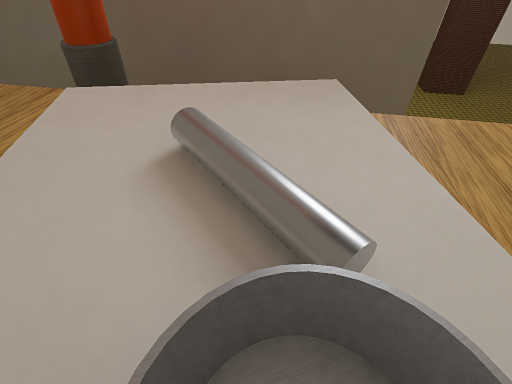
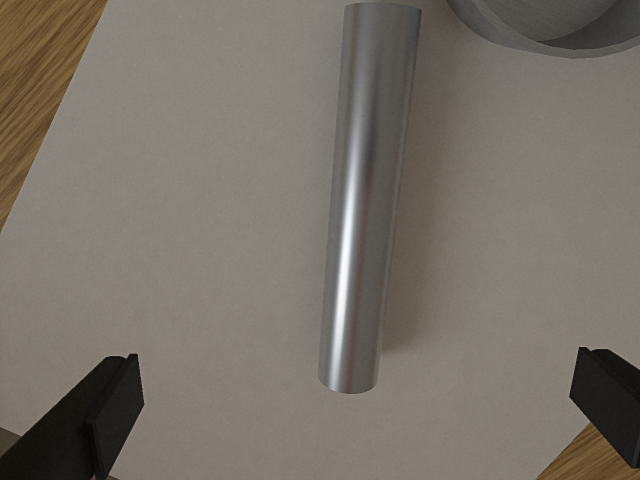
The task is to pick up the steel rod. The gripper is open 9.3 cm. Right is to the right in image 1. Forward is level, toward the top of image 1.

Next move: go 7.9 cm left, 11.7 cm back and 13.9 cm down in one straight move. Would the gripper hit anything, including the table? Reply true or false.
false
